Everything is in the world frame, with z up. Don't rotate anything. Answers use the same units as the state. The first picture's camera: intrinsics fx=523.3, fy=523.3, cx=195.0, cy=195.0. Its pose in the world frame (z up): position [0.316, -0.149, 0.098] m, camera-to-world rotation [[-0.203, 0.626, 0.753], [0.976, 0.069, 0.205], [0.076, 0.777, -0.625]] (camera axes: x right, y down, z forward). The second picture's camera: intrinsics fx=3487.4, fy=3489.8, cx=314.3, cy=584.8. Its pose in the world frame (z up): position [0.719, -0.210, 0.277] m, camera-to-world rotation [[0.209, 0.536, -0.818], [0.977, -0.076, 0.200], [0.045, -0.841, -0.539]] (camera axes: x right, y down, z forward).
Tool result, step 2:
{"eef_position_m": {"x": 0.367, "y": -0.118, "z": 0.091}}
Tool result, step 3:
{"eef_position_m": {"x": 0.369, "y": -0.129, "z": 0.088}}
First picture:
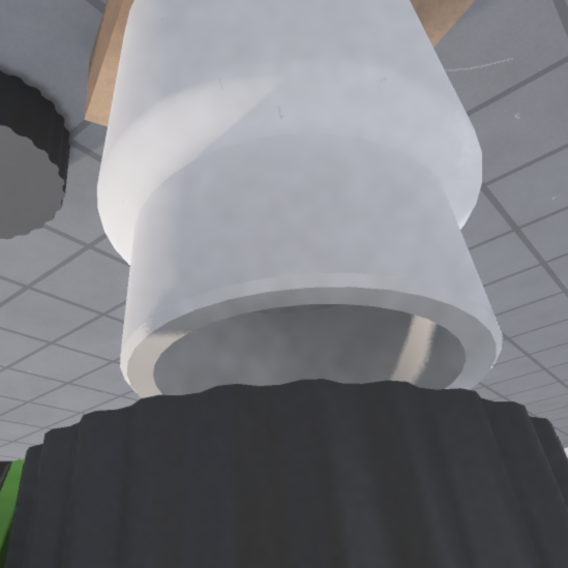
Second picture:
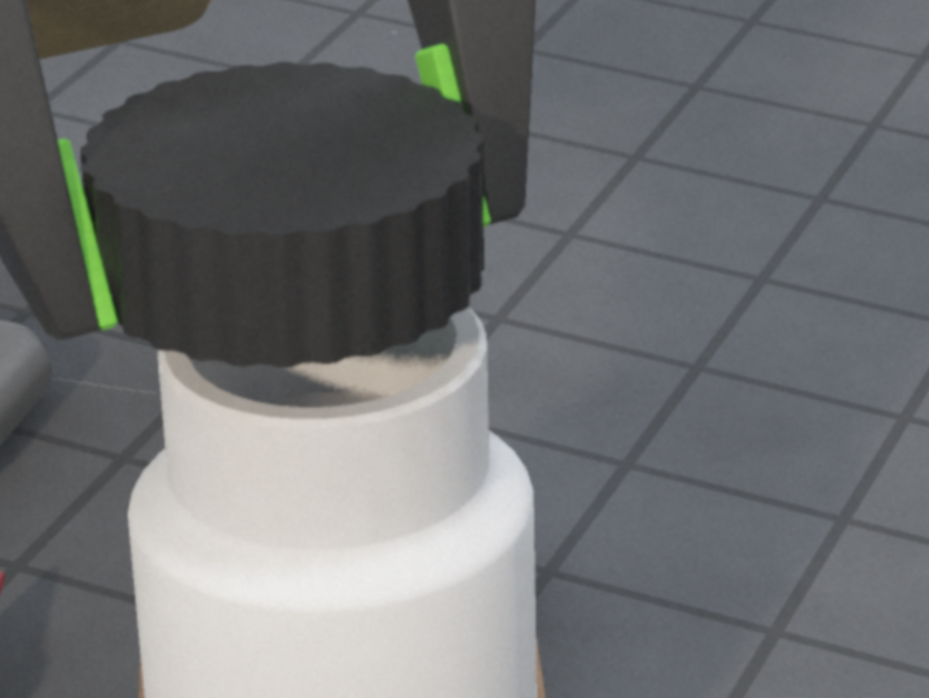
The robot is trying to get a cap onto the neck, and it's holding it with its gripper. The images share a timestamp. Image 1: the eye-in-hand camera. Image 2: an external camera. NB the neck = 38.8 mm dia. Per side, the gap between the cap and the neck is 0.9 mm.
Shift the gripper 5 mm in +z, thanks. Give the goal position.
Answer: {"x": 0.369, "y": -0.129, "z": 0.093}
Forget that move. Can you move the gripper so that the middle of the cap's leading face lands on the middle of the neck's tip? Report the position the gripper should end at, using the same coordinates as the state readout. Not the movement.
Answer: {"x": 0.369, "y": -0.124, "z": 0.079}
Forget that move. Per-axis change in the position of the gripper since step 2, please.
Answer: {"x": 0.002, "y": -0.011, "z": -0.003}
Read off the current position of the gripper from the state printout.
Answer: {"x": 0.369, "y": -0.129, "z": 0.088}
